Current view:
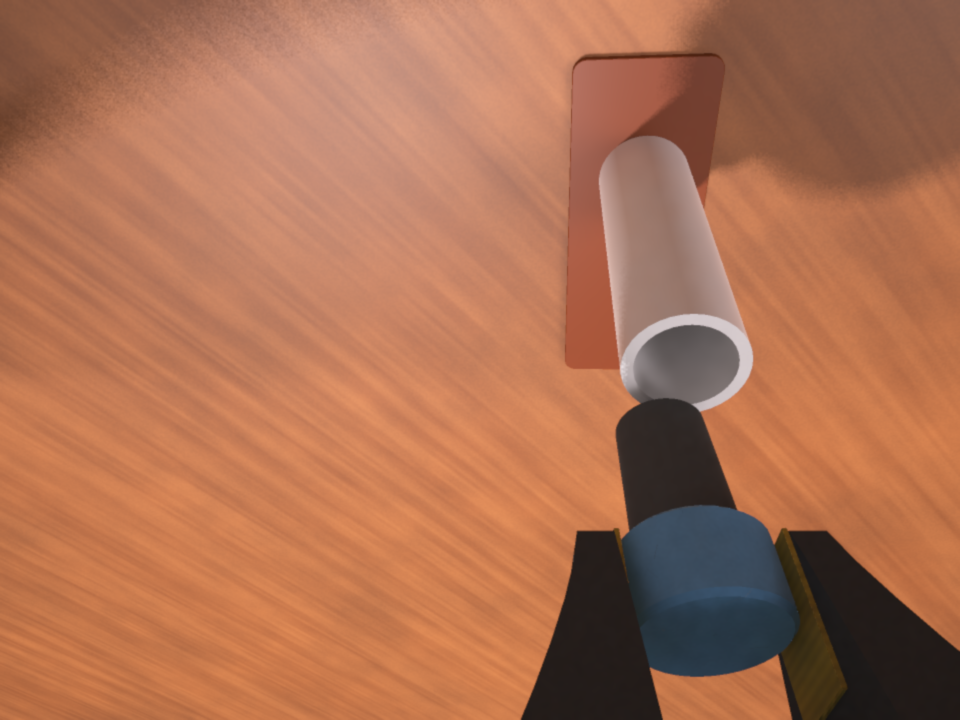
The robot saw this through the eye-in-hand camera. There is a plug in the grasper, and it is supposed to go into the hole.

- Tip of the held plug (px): [659, 429]
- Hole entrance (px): [685, 366]
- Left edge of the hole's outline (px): [633, 375]
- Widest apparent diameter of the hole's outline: 107 px
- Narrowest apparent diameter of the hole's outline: 79 px
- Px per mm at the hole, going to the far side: 4.0
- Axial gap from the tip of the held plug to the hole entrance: 3.7 mm
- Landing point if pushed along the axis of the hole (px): [657, 416]
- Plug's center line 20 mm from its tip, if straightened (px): [672, 508]

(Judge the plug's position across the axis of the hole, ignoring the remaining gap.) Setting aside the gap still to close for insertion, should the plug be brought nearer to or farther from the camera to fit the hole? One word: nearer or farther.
nearer

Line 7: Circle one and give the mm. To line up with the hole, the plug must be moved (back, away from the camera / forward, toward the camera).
Forward, toward the camera, 11.9 mm

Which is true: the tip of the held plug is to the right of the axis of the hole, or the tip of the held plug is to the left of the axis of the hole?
Left

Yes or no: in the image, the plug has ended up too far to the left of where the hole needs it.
Yes

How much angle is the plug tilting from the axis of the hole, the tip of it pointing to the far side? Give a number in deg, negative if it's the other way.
-3

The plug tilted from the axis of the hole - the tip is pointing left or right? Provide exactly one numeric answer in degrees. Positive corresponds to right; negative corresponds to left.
-4
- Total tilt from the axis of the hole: 5°
